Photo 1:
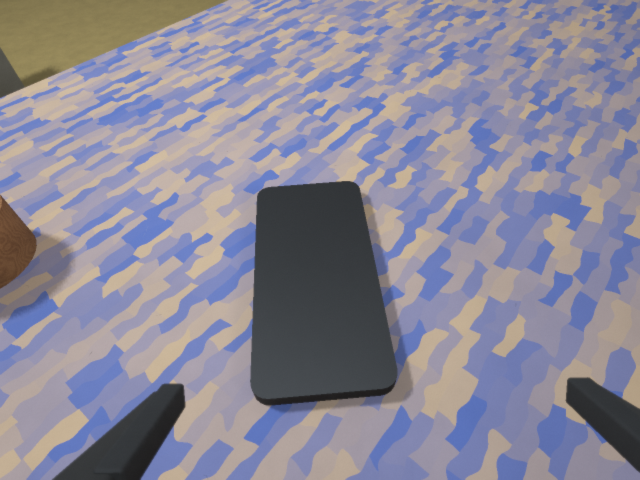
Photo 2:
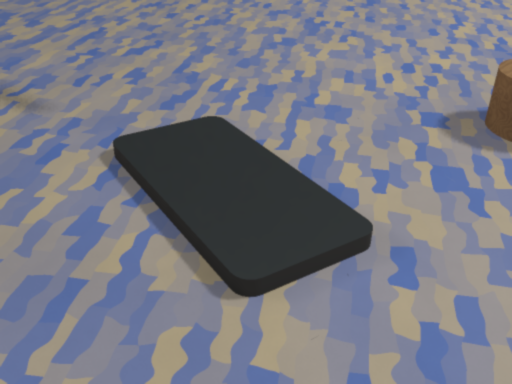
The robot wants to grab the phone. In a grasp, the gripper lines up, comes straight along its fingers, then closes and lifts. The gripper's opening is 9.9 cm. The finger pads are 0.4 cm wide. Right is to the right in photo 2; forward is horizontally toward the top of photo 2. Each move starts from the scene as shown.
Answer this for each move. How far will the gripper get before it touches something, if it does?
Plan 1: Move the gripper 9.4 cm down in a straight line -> All the way
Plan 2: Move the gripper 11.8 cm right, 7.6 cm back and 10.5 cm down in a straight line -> About 16.5 cm
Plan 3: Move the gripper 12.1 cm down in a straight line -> About 10.9 cm
